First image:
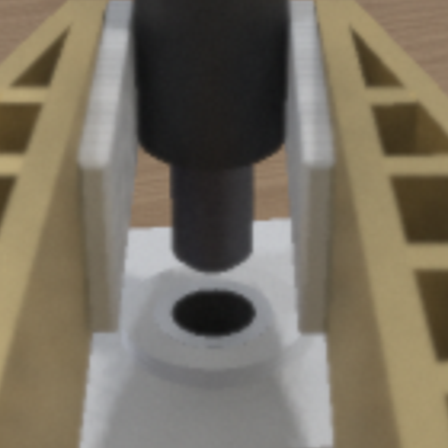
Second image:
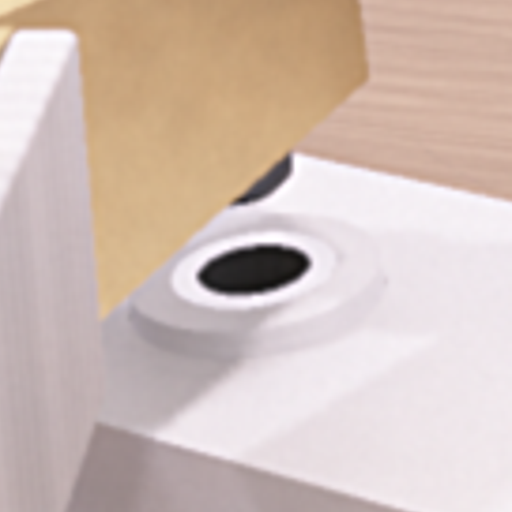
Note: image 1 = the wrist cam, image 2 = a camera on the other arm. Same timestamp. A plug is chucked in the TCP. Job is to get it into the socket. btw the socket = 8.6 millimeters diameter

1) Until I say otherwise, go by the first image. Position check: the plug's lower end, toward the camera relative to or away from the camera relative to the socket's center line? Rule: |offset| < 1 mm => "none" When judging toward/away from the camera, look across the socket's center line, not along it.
none
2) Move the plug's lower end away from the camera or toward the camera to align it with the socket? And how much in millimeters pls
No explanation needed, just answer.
0 mm
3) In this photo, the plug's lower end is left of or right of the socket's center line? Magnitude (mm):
0 mm
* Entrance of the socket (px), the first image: (213, 312)
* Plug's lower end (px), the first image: (212, 257)
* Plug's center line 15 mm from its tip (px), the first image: (211, 124)
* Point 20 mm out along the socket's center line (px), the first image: (212, 140)
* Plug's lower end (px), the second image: (241, 189)
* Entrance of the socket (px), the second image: (254, 270)
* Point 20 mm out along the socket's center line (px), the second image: (217, 24)
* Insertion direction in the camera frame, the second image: [0.07, 0.91, 0.42]
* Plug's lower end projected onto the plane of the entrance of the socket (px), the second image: (253, 270)
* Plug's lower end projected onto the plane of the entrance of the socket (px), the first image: (212, 313)
